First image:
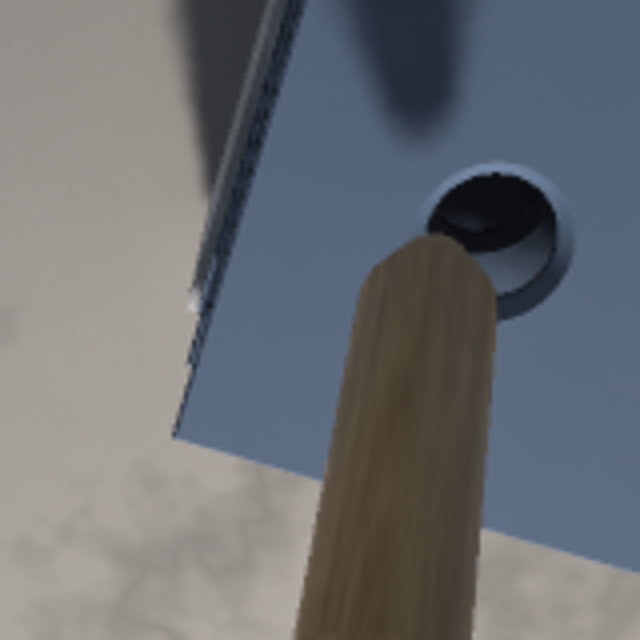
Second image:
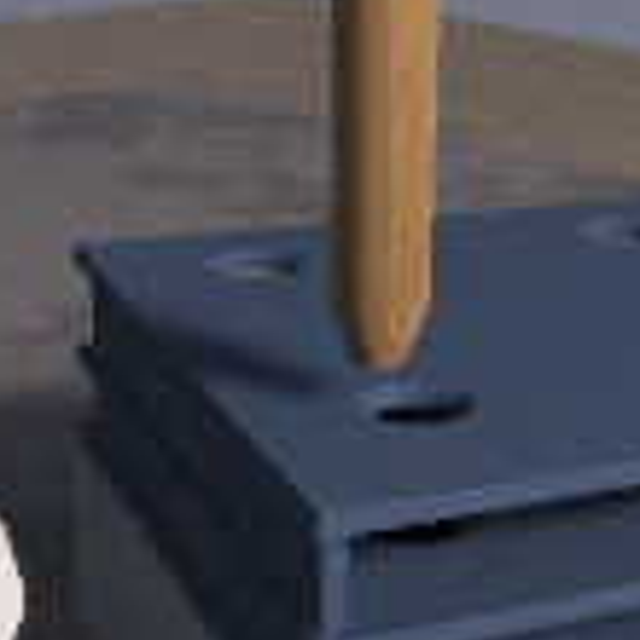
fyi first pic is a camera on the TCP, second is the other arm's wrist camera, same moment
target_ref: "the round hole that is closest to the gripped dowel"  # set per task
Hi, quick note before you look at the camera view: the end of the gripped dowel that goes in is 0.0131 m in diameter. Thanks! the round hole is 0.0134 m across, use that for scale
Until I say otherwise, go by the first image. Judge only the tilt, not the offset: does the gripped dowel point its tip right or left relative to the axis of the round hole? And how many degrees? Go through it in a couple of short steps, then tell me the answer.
Tip at (432, 268)
50 mm back along its center line: (388, 595)
If it were straight, that would be at (449, 535)
The difference has a component of 67.9 px left
At about 13.43 px/mm, that's 67.9 / 13.43 = 5.1 mm
Its tail end leans asin(5.1 / 50) = 6° that way, so its tip points right
So: 6° right
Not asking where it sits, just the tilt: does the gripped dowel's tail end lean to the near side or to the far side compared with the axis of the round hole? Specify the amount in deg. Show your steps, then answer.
Tip at (432, 268)
50 mm back along its center line: (388, 595)
If it were straight, that would be at (449, 535)
The difference has a component of 56.4 px to the far side
At about 11.42 px/mm, that's 56.4 / 11.42 = 4.9 mm
Its tail end leans asin(4.9 / 50) = 6° that way, so its tip points to the near side
So: 6° to the far side
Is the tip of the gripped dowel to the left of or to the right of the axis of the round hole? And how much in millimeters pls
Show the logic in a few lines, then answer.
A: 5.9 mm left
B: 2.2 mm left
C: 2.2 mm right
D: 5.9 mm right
Tip at (432, 268), round hole at (491, 244)
Gap along the axis ≈ 8.0 mm
Pushed straight in, it lands at (430, 237)
Its miss has a component of 60.2 px left
Scale that way ≈ 10.15 px/mm
Offset = 60.2 / 10.15 = 5.9 mm
So: A
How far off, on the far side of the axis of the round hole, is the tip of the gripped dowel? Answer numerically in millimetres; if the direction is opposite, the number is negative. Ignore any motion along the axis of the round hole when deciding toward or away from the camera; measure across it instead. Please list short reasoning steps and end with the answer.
The first image: tip at (432, 268), round hole at (491, 244)
The second image: tip at (378, 356), round hole at (415, 402)
Let g be the gap along the axis, d the offset away from the first image's camera, and s the offset to the right in the first image
s ≈ -5.9 mm
In the first image it looks 1.1 mm out along the axis: 0.37 g + 0.93 d + 0.04 s = 1.1
In the second image it looks 6.2 mm out along the axis: 0.93 g - 0.24 d + 0.28 s = 6.2
Solving: g = 8.0 mm, d = -1.7 mm
So: -1.7
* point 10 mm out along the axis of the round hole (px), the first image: (497, 284)
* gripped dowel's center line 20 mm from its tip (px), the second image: (381, 224)
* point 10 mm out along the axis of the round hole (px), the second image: (417, 335)
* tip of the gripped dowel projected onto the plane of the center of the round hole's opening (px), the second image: (377, 410)
